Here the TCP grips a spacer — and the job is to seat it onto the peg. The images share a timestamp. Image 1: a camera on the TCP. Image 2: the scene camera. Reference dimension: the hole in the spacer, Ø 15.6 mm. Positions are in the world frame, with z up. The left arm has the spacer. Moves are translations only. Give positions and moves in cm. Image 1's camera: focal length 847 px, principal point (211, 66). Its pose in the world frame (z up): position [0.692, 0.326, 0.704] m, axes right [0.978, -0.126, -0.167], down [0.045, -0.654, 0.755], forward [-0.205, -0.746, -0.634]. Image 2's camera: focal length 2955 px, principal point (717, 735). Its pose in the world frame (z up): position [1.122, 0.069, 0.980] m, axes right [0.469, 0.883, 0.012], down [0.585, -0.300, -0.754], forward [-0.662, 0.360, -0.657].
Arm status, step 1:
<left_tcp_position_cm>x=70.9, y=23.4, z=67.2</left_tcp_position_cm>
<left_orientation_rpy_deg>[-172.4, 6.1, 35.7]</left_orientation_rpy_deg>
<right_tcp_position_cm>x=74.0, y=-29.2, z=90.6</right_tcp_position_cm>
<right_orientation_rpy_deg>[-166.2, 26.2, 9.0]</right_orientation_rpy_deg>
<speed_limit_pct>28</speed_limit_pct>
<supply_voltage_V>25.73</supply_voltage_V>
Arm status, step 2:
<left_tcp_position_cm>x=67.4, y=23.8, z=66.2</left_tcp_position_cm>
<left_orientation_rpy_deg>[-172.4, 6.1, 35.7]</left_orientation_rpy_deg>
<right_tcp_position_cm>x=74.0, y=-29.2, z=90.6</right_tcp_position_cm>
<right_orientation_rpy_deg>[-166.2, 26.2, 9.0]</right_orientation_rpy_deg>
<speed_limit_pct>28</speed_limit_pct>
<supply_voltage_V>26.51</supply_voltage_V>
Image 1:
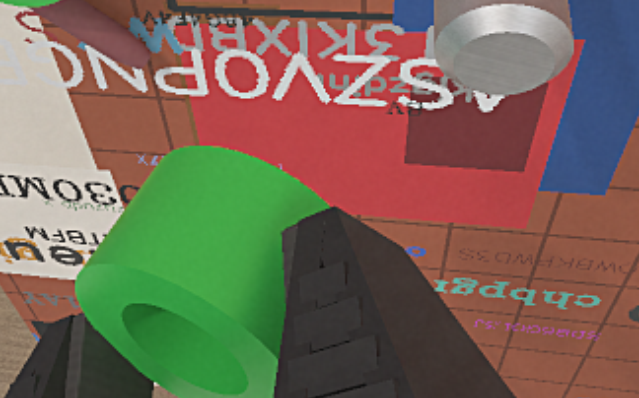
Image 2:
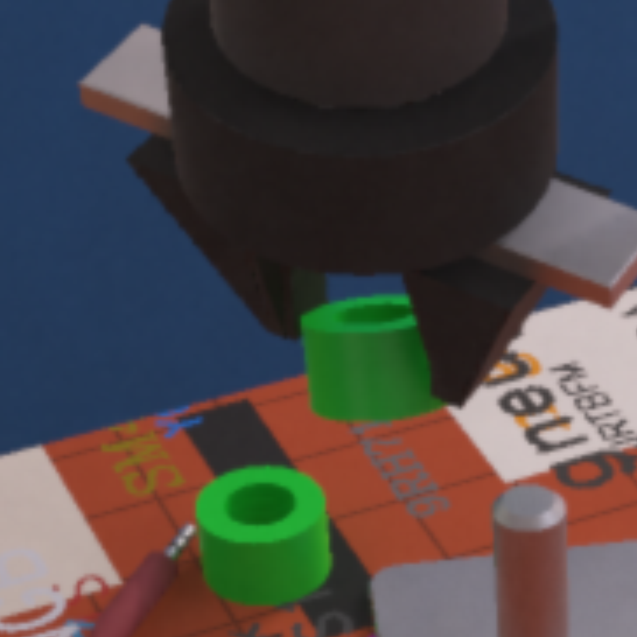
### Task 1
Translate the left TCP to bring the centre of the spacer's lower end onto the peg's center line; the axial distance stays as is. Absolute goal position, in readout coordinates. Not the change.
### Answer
x=70.1, y=25.6, z=66.2
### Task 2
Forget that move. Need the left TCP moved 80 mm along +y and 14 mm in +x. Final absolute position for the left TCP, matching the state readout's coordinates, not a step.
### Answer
x=68.8, y=31.8, z=66.2
